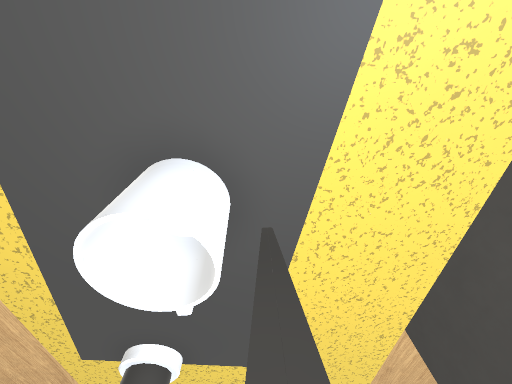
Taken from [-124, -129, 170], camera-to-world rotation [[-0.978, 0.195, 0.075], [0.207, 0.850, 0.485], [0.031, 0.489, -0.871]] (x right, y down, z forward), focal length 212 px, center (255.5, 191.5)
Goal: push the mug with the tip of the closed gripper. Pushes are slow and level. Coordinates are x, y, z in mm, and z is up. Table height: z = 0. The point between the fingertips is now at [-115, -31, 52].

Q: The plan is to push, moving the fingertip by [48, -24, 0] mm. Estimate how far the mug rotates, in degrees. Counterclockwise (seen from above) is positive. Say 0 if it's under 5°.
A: 21

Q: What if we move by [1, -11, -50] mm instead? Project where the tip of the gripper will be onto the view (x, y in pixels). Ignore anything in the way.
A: [259, 183]

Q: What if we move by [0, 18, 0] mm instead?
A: [271, 247]

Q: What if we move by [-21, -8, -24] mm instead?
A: [289, 197]

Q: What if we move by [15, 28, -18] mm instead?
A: [254, 244]
